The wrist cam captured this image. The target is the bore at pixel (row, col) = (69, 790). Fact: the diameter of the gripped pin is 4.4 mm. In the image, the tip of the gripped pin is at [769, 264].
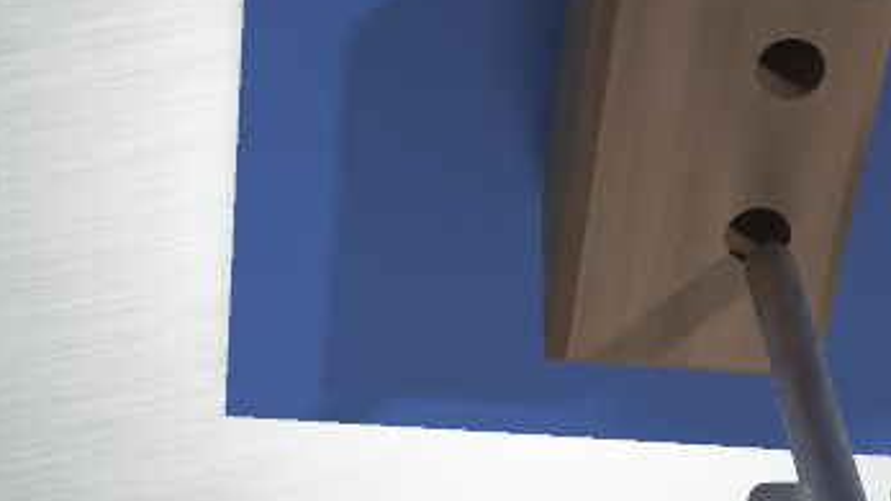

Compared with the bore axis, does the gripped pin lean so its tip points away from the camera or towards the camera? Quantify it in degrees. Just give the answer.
6° away
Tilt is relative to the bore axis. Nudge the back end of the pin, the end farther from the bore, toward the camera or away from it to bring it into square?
Away from it
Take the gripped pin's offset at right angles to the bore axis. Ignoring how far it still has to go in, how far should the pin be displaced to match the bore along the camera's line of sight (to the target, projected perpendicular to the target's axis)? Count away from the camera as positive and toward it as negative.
-18 mm
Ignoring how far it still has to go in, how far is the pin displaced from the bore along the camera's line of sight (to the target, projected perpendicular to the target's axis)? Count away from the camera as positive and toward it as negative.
+18 mm
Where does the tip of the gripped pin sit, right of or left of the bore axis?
left
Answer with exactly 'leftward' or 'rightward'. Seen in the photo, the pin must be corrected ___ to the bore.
rightward
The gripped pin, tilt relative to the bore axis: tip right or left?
left
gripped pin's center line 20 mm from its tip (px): [803, 385]
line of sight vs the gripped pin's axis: 30°
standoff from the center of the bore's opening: 2 mm
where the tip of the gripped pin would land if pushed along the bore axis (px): [766, 249]
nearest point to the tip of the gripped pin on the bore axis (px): [793, 83]
